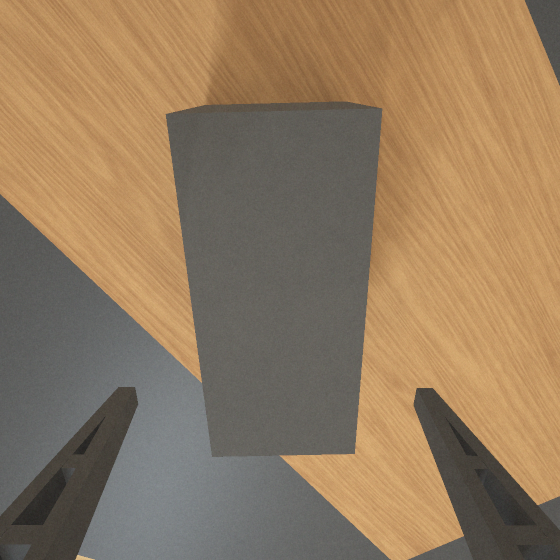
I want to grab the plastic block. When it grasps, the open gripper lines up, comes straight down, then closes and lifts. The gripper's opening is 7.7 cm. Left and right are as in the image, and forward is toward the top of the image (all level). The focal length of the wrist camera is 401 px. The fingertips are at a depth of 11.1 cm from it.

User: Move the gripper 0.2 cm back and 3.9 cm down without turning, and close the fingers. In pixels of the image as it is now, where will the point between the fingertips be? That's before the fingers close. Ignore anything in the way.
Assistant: (275, 326)

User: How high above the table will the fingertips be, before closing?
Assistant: 7.6 cm

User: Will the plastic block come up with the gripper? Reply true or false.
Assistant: false

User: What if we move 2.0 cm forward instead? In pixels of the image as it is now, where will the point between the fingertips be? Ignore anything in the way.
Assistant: (275, 336)

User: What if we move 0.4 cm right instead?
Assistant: (289, 396)

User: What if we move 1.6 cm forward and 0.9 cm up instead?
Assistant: (275, 371)

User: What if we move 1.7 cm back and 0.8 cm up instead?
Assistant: (276, 465)

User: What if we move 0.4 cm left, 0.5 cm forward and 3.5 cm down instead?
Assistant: (264, 316)

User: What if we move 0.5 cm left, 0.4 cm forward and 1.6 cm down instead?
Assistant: (259, 349)
